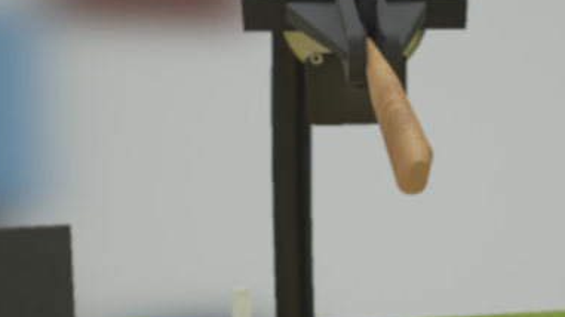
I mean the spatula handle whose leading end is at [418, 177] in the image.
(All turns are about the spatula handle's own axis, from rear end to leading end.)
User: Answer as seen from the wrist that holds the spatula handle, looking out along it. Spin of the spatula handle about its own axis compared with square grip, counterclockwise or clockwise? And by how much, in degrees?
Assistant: counterclockwise, 10°
